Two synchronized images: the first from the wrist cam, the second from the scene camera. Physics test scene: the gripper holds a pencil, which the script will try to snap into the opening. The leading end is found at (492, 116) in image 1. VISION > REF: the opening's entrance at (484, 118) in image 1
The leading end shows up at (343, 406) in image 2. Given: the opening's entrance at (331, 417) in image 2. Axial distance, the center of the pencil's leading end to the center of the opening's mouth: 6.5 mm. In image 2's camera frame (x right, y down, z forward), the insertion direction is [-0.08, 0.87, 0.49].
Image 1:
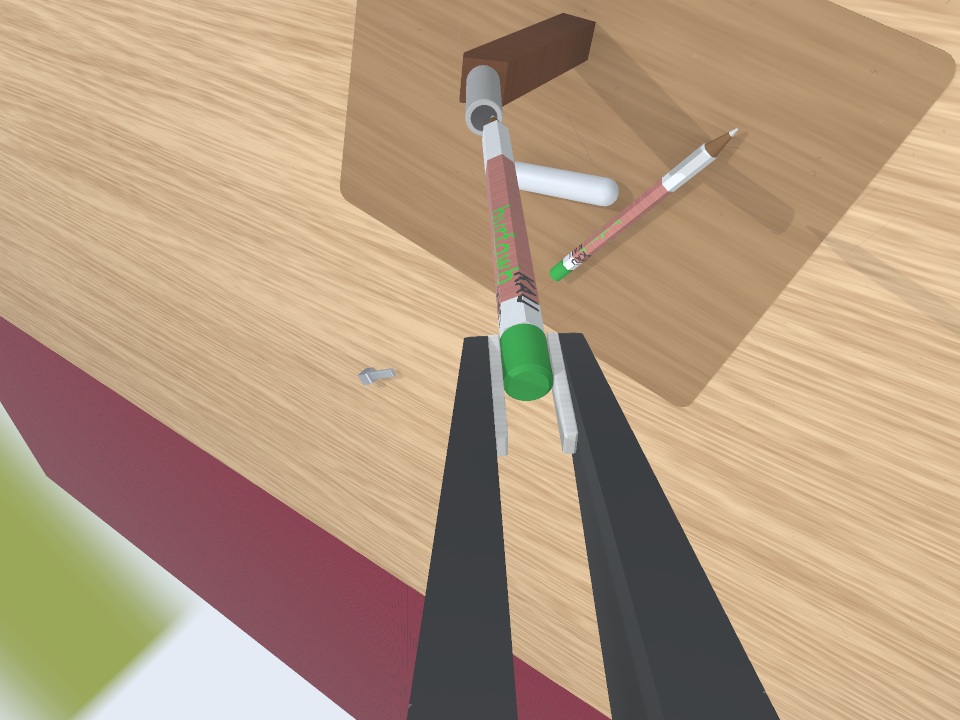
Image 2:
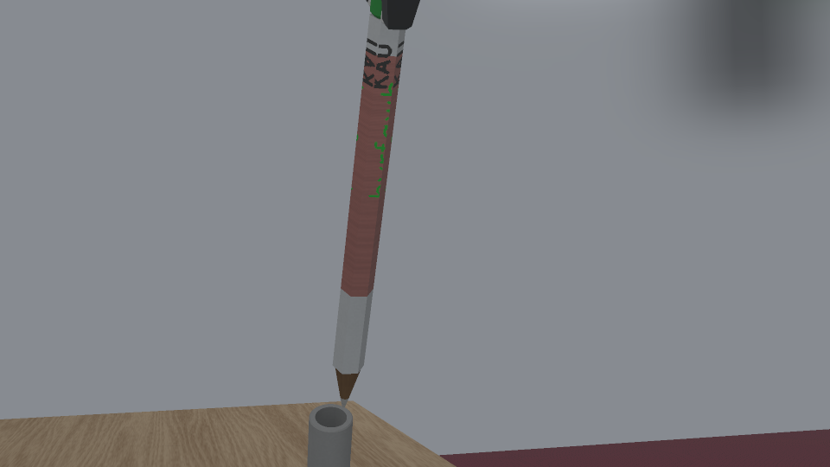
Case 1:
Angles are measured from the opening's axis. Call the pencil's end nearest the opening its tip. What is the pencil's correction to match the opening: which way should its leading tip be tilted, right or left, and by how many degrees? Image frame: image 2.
Right, 2.6 degrees
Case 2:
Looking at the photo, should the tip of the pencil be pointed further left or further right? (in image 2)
It should be pointed further right.
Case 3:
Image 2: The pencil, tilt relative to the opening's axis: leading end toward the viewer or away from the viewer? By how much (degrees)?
0.8° away
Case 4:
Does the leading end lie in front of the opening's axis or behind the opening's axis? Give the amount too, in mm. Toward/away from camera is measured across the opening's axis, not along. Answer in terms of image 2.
2.3 mm in front
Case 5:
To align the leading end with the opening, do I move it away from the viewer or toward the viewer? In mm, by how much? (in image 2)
2.3 mm away
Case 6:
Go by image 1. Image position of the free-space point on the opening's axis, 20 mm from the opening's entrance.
(484, 140)
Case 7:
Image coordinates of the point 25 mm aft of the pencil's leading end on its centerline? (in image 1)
(496, 142)
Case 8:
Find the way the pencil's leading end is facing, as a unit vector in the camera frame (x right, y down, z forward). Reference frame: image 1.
[-0.02, -0.65, 0.76]
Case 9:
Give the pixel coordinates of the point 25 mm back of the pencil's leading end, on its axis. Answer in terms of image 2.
(350, 345)
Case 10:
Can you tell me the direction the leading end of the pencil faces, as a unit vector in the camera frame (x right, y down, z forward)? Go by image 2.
[-0.12, 0.86, 0.50]
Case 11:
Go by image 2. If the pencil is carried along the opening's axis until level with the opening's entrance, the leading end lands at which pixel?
(342, 421)
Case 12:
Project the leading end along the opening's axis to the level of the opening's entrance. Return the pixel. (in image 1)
(492, 110)
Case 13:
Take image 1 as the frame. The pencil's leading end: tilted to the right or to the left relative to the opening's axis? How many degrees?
1.6° left
